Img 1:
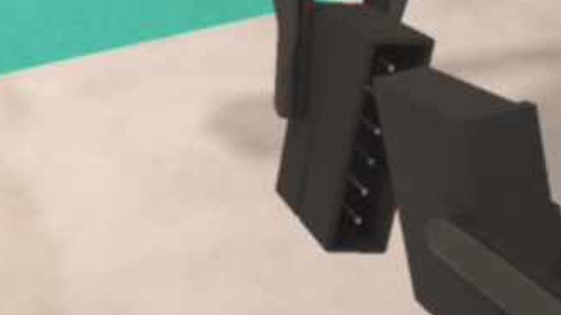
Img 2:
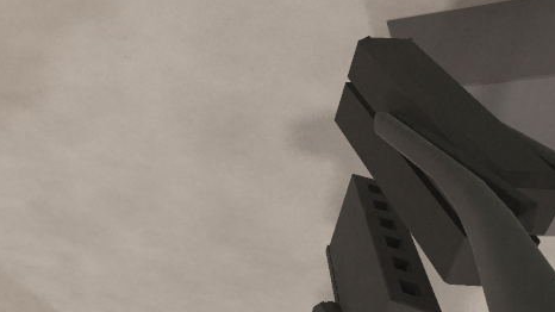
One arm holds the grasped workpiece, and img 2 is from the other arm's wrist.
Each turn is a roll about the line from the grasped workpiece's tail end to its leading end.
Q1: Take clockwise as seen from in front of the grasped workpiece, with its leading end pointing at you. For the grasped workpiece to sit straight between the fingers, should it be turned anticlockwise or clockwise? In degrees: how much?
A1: Anticlockwise, 18 degrees
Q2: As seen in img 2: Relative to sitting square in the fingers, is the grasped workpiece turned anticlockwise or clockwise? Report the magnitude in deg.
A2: Clockwise, 18 degrees
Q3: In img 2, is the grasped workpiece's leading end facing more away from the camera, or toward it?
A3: Toward
